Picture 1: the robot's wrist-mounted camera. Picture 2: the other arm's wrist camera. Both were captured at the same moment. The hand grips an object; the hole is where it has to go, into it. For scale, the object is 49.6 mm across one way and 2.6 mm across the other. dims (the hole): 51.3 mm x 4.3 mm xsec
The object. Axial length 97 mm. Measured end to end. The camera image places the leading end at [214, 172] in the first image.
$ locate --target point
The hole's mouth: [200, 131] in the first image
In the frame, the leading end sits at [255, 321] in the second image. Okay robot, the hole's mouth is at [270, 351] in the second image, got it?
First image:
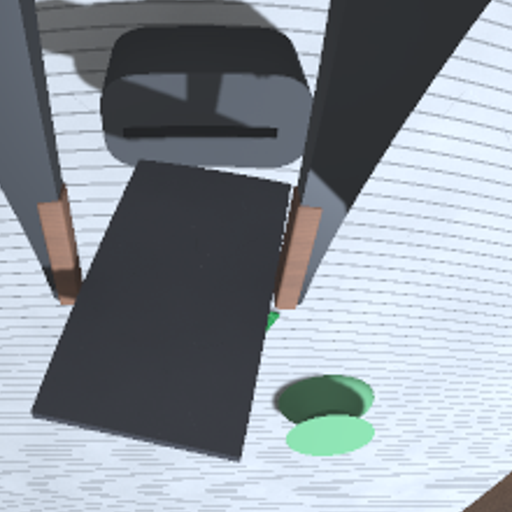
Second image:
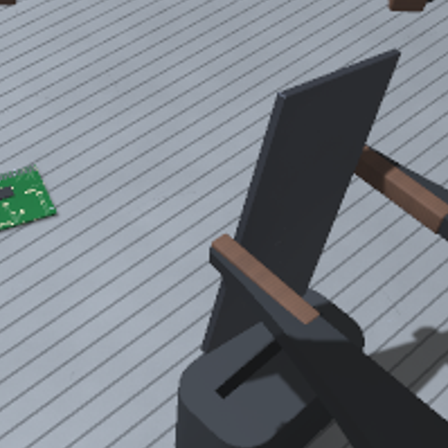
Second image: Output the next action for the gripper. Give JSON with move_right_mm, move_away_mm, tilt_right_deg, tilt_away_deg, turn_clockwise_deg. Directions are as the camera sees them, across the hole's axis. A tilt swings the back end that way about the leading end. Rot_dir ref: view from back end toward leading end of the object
{"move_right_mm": 7.2, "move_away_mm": 0.2, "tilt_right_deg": -6, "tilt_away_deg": -11, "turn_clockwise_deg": -2}
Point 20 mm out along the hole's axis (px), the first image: [201, 164]
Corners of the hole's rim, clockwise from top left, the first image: [122, 128], [277, 128], [276, 138], [124, 138]
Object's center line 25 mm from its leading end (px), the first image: [198, 221]
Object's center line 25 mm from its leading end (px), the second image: [273, 268]
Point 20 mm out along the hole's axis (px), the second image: [277, 318]
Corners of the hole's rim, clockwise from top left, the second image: [214, 390], [313, 306], [322, 314], [223, 399]
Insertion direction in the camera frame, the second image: [-0.03, 0.62, 0.79]
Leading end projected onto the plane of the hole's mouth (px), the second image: [250, 347]
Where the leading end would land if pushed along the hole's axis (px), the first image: [212, 145]
